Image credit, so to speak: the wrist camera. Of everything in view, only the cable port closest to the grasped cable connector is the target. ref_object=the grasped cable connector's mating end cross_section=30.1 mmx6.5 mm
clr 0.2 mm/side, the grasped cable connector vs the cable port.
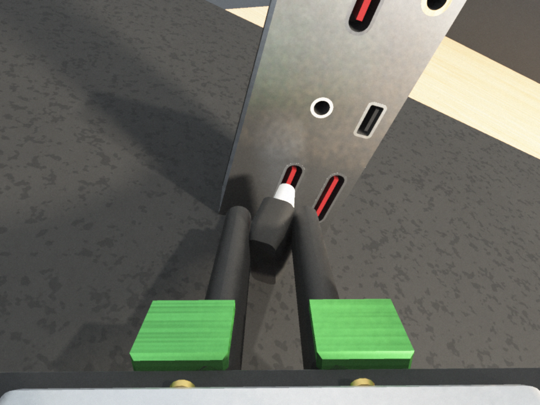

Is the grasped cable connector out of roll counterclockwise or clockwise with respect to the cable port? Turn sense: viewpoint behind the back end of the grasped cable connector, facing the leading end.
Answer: counterclockwise
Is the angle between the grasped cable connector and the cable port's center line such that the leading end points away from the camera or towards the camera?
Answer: towards
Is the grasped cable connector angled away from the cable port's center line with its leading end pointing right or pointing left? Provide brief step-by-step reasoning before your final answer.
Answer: Leading end at [286, 208]
20 mm back along its center line: [270, 245]
If it were straight, that would be at [288, 245]
The difference has a component of 17.9 px left
At about 2.6 px/mm, that's 17.9 / 2.6 = 6.9 mm
Its back end leans asin(6.9 / 20) = 20° that way, so its leading end points right
Answer: right
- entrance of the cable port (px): [285, 191]
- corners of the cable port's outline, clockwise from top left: [288, 163], [304, 167], [282, 214], [269, 212]
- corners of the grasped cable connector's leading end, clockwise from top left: [279, 181], [295, 185], [292, 231], [279, 228]
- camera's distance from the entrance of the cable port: 15.7 cm
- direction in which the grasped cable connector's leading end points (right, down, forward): [0.33, -0.70, 0.63]
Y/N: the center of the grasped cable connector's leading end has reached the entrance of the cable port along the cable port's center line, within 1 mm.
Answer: no
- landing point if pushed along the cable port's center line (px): [285, 191]
